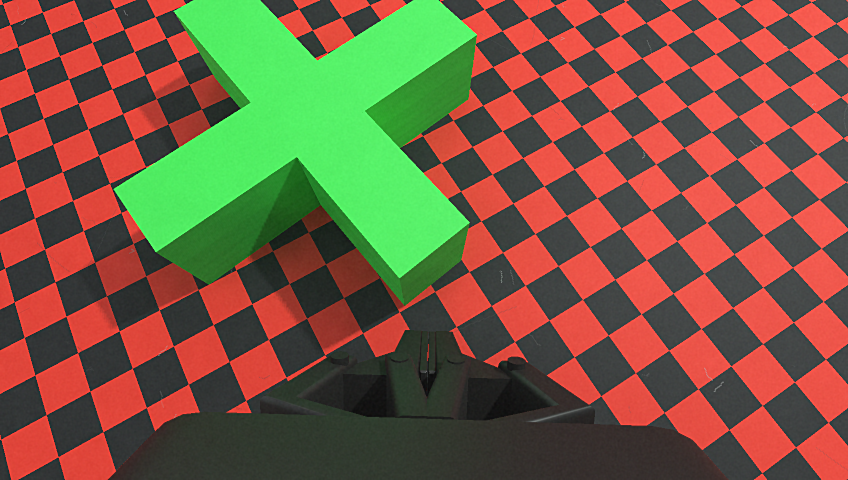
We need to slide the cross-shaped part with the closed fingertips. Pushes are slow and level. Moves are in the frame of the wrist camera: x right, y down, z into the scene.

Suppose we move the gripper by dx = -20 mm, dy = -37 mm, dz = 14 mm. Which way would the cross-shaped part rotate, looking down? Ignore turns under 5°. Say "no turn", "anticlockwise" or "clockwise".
no turn

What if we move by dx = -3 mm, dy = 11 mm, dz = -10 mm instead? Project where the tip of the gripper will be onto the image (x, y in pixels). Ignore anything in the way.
(417, 411)

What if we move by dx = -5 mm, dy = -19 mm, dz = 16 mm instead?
(412, 296)

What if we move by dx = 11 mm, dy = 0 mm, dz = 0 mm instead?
(463, 363)
